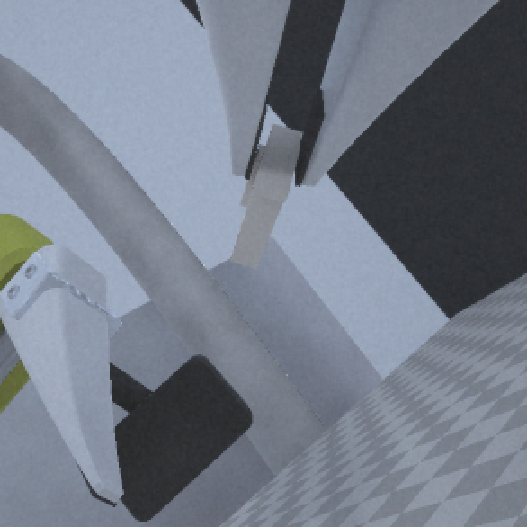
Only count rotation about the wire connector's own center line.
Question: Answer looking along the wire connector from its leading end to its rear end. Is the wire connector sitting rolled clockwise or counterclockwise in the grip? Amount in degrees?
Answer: counterclockwise, 11 degrees
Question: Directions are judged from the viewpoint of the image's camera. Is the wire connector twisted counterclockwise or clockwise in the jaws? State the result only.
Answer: clockwise
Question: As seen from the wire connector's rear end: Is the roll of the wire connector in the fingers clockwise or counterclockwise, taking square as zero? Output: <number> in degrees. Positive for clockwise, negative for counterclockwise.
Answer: +11
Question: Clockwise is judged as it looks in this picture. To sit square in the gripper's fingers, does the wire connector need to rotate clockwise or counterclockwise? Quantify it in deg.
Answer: counterclockwise, 11 degrees
